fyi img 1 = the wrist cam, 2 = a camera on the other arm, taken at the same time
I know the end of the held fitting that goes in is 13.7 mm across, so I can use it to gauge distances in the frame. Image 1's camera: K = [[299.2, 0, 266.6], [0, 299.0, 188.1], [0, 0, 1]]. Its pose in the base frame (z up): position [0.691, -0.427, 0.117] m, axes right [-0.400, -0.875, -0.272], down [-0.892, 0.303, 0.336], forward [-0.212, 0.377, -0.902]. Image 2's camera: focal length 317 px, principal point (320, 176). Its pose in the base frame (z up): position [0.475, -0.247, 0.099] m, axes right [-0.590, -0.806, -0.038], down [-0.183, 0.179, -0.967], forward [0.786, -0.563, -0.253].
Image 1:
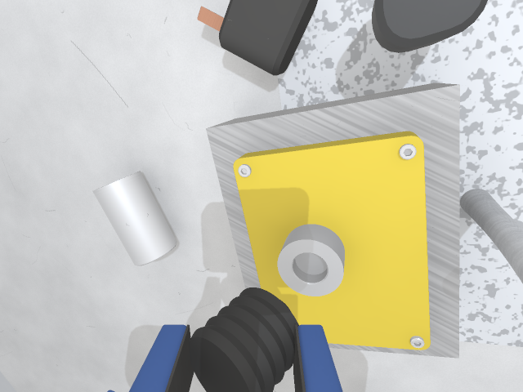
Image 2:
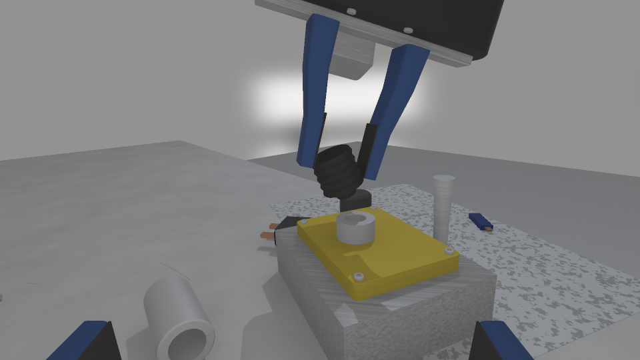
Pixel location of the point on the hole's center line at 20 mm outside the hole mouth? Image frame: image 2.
(355, 190)
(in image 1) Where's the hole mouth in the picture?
(309, 268)
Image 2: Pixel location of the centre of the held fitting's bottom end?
(346, 194)
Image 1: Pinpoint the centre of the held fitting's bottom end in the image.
(278, 313)
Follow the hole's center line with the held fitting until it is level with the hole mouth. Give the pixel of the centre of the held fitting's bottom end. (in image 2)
(347, 222)
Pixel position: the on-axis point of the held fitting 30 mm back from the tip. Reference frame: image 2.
(329, 153)
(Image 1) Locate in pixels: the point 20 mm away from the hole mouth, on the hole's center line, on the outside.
(301, 302)
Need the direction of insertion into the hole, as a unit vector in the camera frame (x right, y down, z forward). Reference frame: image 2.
[0.04, 0.97, 0.25]
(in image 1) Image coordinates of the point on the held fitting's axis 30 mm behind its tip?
(217, 377)
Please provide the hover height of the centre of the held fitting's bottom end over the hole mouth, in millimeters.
20.1 mm
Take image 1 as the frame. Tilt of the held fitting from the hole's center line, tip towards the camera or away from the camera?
Towards
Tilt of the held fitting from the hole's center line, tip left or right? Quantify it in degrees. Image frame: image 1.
Right, 20 degrees
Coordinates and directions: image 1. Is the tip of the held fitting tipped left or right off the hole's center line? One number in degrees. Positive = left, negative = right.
-20
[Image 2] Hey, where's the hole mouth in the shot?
(355, 217)
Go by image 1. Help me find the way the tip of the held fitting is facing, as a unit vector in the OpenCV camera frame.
[0.60, -0.30, 0.74]
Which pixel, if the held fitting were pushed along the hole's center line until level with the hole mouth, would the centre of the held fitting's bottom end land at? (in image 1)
(289, 278)
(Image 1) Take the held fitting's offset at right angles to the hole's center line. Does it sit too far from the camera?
Yes.
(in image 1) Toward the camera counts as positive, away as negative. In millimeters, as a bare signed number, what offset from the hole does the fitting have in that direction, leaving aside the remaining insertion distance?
-8.0
